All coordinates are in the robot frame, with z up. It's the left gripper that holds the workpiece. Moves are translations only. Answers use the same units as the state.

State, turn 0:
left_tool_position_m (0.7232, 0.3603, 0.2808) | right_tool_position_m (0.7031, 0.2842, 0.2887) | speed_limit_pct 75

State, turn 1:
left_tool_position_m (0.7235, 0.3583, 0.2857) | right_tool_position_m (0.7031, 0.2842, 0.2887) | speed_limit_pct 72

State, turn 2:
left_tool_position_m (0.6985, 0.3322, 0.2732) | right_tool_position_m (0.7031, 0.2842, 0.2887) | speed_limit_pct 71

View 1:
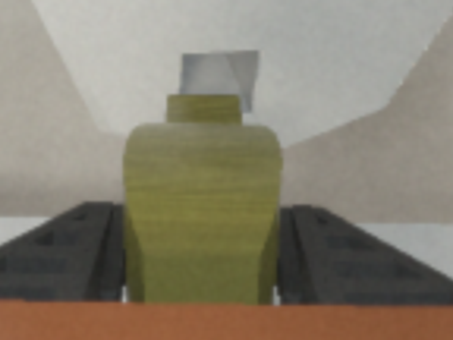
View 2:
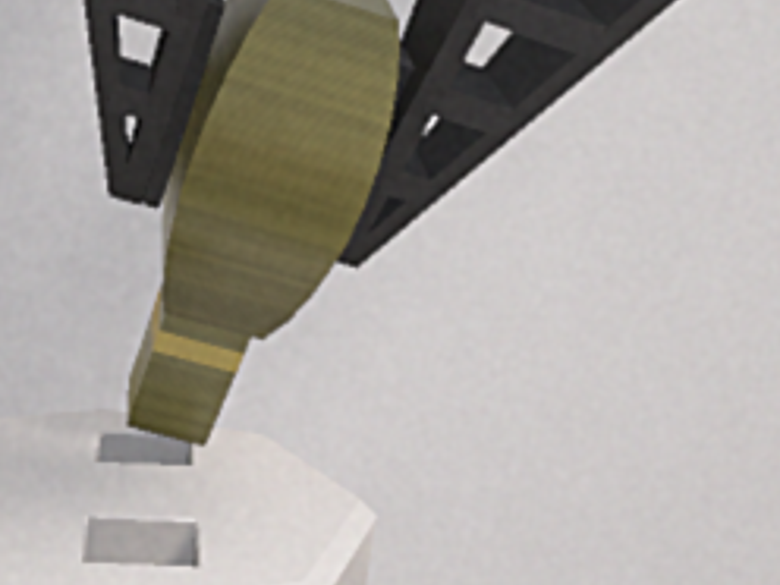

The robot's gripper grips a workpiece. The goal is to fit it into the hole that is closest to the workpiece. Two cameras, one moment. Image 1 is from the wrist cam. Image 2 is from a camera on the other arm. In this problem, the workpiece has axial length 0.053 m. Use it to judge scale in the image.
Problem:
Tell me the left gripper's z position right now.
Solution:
0.2732
